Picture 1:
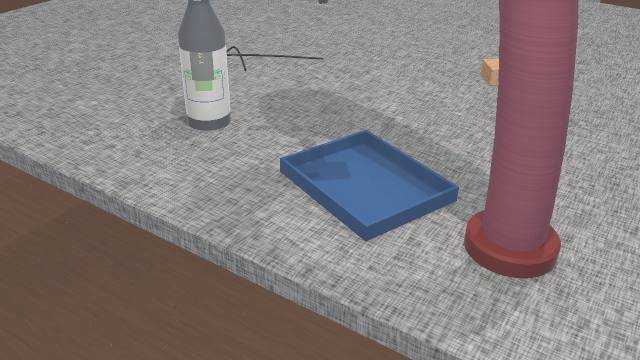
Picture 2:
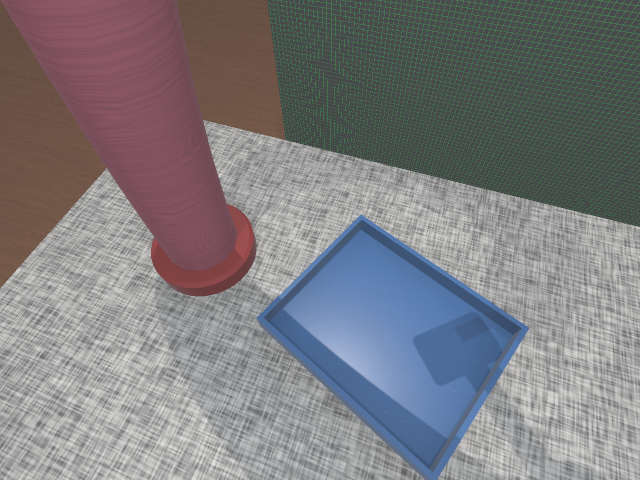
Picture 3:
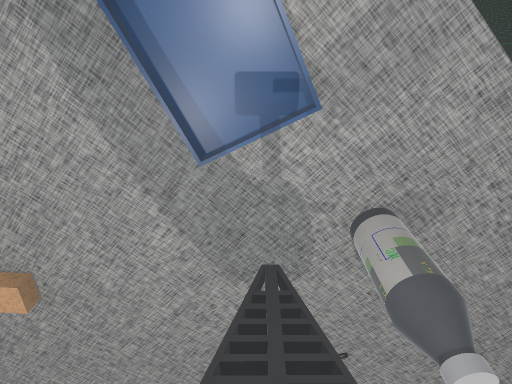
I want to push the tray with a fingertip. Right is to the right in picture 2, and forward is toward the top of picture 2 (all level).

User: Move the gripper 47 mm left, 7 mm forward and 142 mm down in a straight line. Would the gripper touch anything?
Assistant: No
